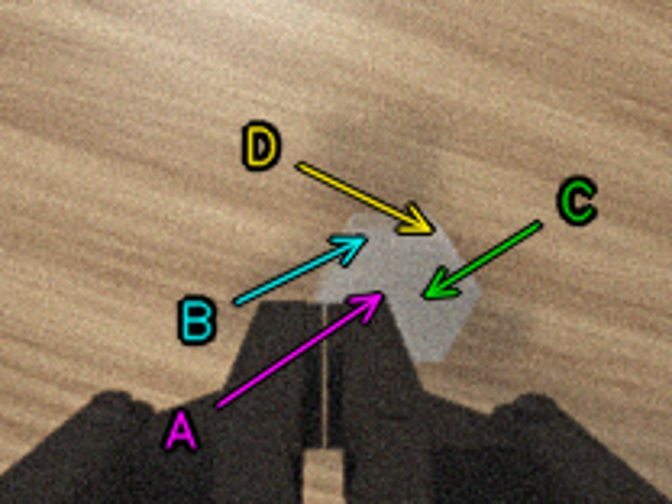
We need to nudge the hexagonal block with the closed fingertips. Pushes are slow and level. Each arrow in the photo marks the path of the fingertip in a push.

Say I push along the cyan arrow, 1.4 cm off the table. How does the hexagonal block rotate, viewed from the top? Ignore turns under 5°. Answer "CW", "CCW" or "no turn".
CW
